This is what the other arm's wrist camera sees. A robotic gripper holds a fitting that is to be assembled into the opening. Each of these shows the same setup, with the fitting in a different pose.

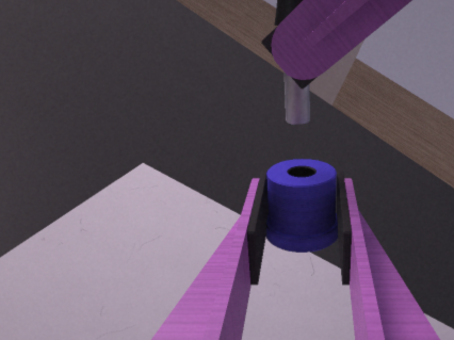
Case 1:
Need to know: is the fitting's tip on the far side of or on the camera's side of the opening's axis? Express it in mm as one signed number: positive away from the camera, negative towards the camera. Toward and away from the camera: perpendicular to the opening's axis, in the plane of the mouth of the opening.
3.3
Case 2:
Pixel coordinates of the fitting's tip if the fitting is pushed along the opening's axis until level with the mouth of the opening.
(298, 167)

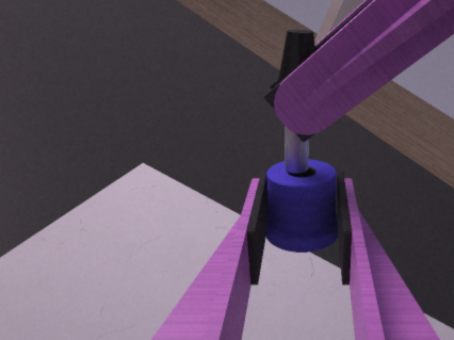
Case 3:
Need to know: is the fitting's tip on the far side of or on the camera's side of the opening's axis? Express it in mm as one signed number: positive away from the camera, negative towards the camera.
-0.1
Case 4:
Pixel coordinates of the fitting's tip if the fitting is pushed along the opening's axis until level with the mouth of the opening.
(296, 171)

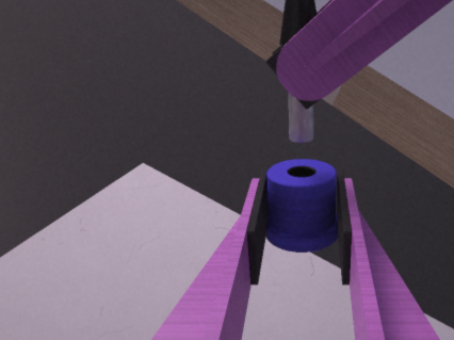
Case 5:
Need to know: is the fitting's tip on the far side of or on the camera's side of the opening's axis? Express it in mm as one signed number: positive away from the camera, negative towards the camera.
0.0
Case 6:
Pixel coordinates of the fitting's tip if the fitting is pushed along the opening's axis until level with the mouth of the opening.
(301, 171)

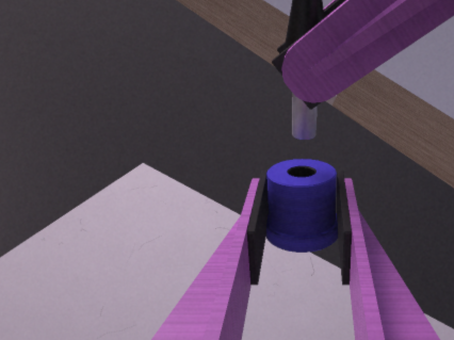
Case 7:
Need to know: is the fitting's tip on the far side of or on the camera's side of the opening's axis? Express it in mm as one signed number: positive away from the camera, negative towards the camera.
2.3
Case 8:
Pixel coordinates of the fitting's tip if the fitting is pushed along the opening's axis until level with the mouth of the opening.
(304, 168)

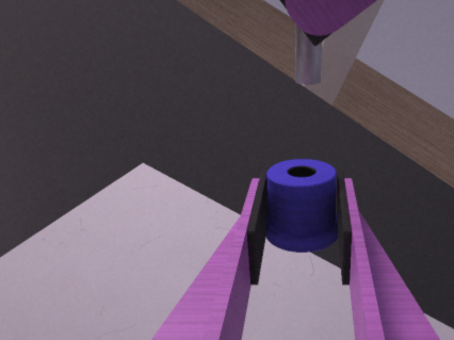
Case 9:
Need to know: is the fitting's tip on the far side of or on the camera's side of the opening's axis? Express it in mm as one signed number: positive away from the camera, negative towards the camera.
0.7
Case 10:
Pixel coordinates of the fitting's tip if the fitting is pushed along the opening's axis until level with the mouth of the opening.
(308, 170)

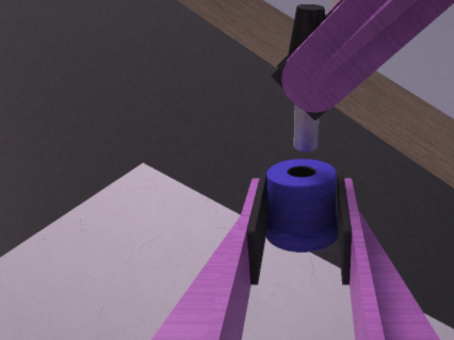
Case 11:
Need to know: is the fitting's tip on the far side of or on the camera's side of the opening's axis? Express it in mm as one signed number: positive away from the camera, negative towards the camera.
1.4
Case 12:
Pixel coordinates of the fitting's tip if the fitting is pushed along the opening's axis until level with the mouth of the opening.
(305, 169)

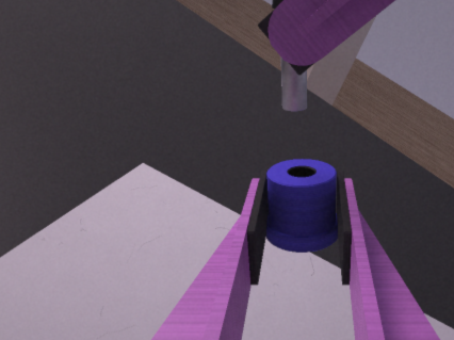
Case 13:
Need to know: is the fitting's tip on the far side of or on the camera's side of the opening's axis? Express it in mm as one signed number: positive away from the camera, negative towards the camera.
1.2
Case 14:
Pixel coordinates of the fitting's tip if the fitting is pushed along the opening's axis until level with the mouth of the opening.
(295, 170)

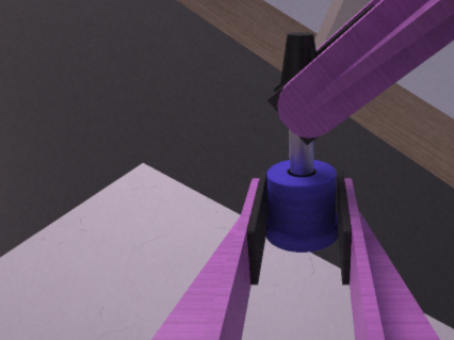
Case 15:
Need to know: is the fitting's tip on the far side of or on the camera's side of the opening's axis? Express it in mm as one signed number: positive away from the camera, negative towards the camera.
0.1
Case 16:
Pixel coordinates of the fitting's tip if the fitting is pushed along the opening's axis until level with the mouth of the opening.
(301, 171)
